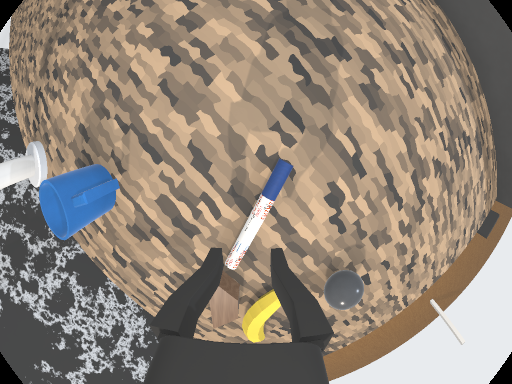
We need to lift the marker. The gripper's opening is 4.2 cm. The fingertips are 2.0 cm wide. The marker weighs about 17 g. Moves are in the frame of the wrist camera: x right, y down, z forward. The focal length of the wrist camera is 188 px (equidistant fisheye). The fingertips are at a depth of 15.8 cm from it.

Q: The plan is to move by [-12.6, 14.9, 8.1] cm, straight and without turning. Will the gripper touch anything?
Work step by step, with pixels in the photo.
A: Path of the gripper's tip: [246, 257] to [174, 318]
Height above the table: 5.8 cm to 2.6 cm
Nothing is in the way.
Answer: No.
